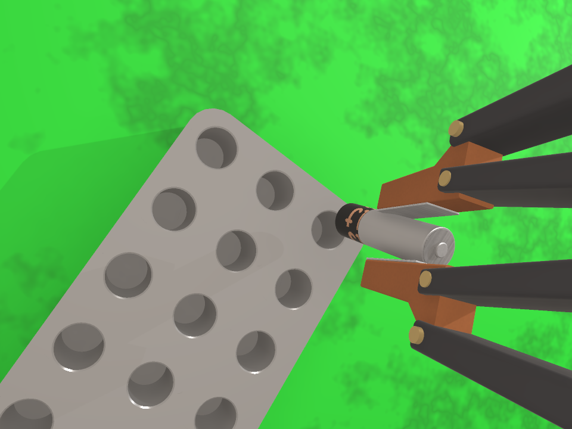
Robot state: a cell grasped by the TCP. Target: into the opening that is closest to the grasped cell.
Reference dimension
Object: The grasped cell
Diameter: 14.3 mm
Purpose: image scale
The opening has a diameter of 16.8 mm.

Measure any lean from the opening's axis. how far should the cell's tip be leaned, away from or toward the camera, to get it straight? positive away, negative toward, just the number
+7°

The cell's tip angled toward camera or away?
toward

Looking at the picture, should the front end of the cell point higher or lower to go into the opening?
lower

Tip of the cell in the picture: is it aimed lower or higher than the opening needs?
higher

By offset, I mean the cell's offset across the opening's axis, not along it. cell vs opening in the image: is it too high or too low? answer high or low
high

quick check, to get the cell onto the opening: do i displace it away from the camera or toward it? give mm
toward the camera, 1 mm

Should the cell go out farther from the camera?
No
